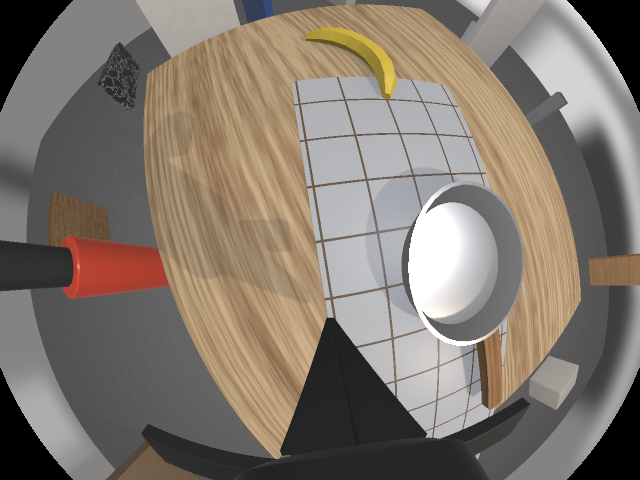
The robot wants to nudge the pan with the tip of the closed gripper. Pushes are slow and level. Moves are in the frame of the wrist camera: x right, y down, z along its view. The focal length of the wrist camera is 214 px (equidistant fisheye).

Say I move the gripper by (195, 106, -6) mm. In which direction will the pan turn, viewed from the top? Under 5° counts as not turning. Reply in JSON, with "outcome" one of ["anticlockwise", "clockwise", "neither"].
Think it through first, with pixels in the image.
The push goes from (330, 322) to (498, 386).
In the image, it goes mostly right.
The center of mass is at (467, 272). Projected to the push's height, it's at (474, 273).
The push's line passes below the center of mass.
Pushing right, below the center of mass, turns it counterclockwise.
Answer: {"outcome": "anticlockwise"}
